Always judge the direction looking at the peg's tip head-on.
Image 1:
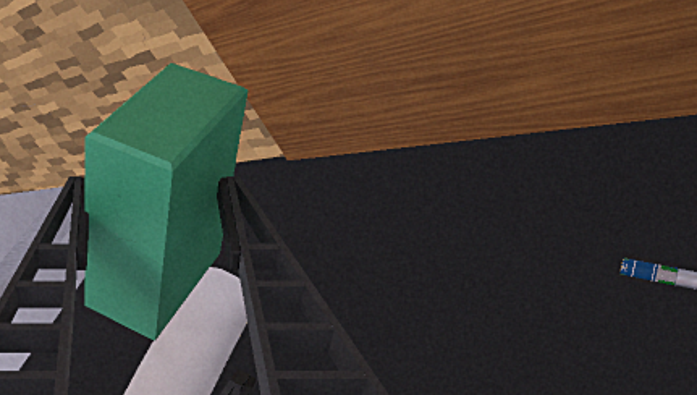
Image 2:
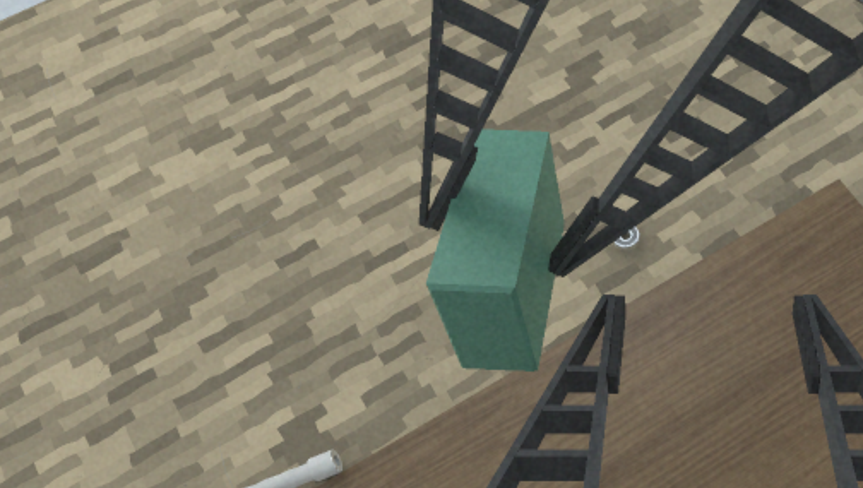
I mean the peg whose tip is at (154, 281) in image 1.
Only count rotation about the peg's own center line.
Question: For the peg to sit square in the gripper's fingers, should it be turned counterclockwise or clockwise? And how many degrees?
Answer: clockwise, 32 degrees
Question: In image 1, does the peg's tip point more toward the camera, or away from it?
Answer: away
